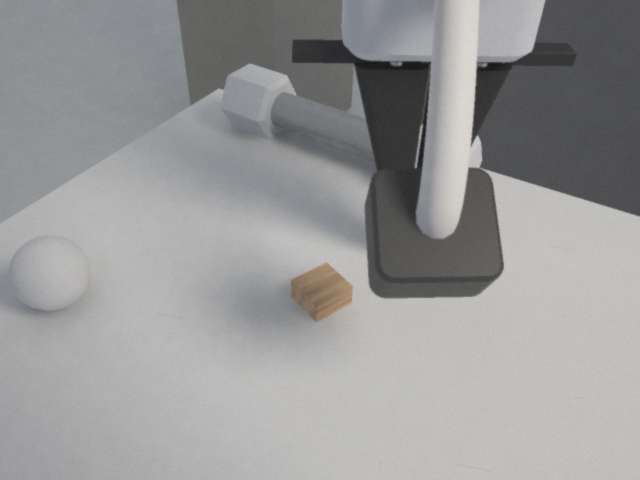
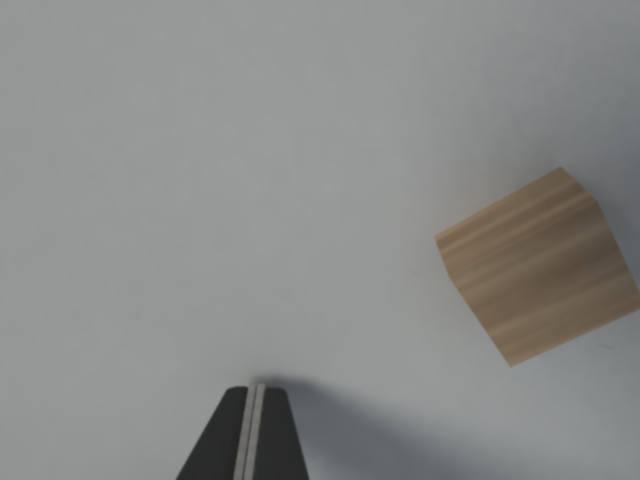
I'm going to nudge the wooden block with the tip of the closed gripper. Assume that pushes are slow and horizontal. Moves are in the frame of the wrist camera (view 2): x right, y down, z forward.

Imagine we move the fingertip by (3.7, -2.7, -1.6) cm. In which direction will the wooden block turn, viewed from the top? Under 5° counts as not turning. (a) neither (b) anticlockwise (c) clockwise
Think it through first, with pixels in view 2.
The push goes from (258, 403) to (479, 265).
In view 2, it goes mostly right.
The center of mass is at (534, 269). Projected to the push's height, it's at (531, 264).
The push's line passes above the center of mass.
Pushing right, above the center of mass, turns it clockwise.
Answer: c
